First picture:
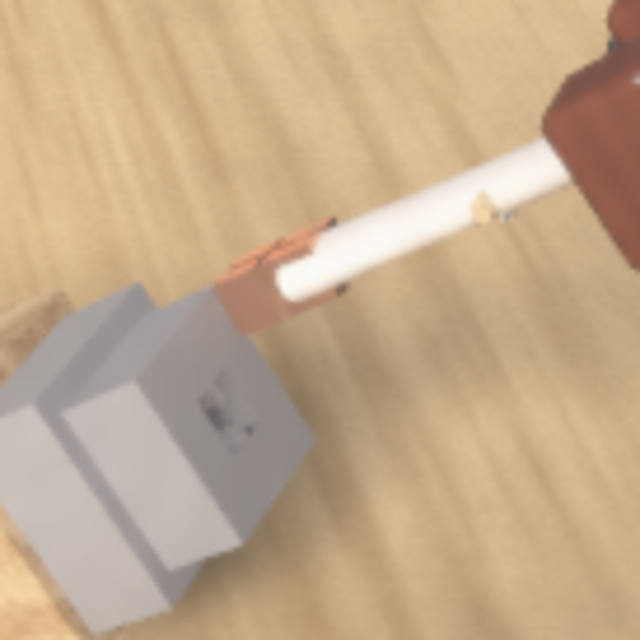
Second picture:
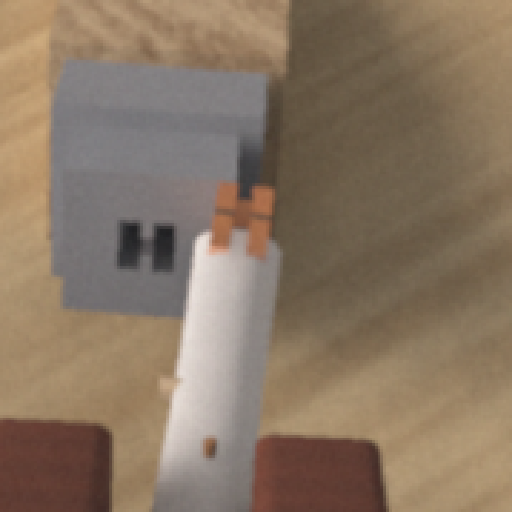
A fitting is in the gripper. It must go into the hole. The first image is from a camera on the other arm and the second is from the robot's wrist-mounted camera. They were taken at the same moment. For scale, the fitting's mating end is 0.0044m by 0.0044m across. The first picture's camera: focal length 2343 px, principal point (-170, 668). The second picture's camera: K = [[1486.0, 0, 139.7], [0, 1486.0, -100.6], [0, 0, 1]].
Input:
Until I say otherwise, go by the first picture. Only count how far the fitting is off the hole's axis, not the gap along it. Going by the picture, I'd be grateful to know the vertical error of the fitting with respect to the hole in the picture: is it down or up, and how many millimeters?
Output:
Up, 7 mm

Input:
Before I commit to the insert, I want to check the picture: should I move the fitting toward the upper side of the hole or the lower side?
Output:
Move it toward the lower side in the picture.

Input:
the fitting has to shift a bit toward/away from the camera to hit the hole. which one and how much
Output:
toward, 6 mm

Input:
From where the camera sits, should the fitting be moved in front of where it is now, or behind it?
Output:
in front

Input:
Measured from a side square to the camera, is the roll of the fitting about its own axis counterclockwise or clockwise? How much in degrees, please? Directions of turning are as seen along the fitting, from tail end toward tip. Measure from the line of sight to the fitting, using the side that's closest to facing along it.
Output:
Unclear from this view: somewhere between 9° counterclockwise and 39° counterclockwise. A closer look or another angle would help.

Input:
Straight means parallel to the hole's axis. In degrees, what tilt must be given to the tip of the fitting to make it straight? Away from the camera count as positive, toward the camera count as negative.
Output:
-2°

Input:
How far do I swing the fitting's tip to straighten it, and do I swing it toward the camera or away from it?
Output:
2°, toward the camera
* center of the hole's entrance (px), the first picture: (228, 411)
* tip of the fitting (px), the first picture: (238, 298)
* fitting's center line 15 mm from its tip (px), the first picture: (410, 224)
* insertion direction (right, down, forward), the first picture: [-0.66, 0.24, 0.72]
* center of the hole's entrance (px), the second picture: (146, 246)
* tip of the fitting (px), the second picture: (244, 206)
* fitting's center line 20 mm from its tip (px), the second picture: (221, 374)
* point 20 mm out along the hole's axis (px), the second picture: (118, 417)
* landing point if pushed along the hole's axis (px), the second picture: (244, 203)
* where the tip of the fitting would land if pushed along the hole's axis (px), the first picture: (233, 300)
